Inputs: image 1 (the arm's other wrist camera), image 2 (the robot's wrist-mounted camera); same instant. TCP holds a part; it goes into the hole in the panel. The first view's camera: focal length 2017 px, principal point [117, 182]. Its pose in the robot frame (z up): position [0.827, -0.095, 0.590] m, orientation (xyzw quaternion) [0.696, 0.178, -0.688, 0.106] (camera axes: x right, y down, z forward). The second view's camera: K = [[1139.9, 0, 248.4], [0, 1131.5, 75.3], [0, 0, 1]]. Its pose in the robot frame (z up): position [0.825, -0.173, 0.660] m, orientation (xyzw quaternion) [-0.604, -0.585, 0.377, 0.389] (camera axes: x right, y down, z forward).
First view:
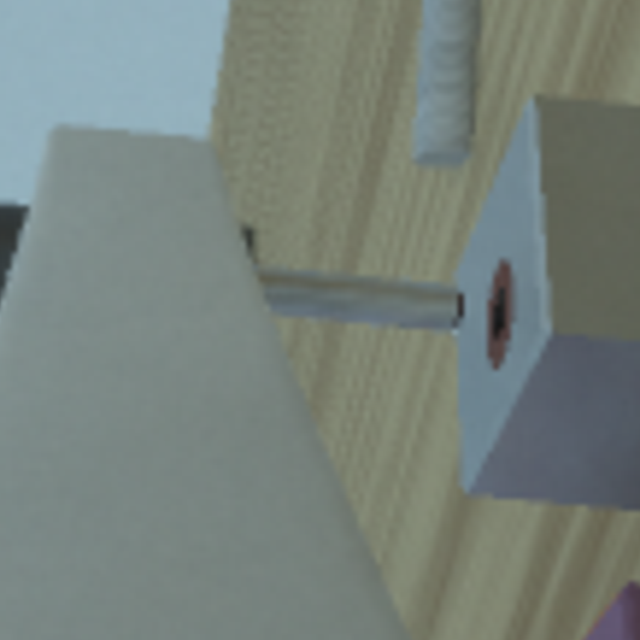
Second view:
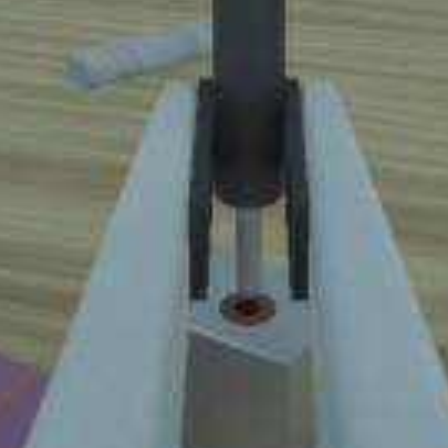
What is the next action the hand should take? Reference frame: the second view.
It's lined up and straight, so guide it straight in.
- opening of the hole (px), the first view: [500, 314]
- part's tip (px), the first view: [459, 309]
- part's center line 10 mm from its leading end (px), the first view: [341, 297]
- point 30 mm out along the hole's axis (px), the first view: [144, 279]
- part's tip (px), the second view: [248, 290]
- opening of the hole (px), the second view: [248, 307]
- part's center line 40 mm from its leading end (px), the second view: [248, 59]
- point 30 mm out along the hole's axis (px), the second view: [248, 142]
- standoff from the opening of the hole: 3.4 mm
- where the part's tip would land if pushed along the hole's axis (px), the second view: [248, 307]
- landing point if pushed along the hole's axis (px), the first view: [500, 313]
